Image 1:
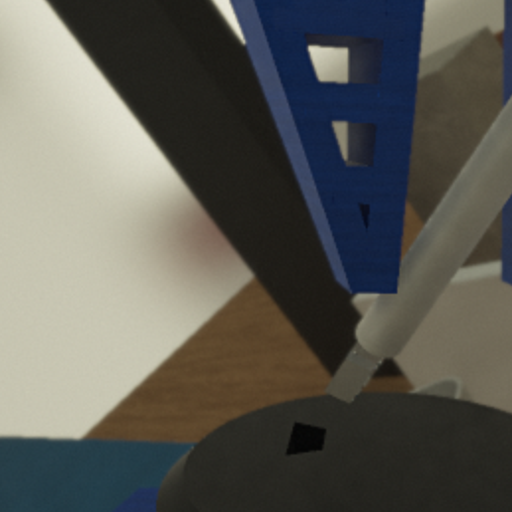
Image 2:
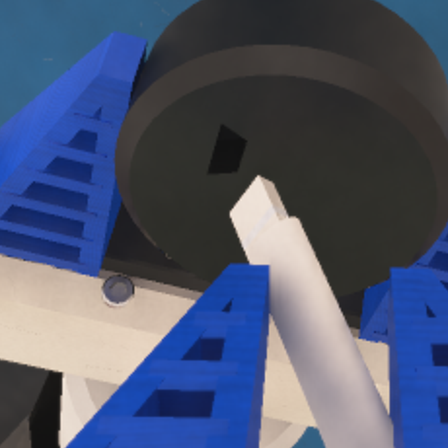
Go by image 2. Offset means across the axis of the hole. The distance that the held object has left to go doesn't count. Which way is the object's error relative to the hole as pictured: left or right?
Right

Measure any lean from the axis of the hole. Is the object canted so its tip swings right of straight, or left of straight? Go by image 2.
Left

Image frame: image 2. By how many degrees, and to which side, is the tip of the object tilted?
30° to the left

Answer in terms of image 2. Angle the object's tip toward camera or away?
away

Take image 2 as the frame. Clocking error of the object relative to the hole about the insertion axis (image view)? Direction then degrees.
CW 15 deg

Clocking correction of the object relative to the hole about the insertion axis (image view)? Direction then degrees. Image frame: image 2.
CCW 15 deg
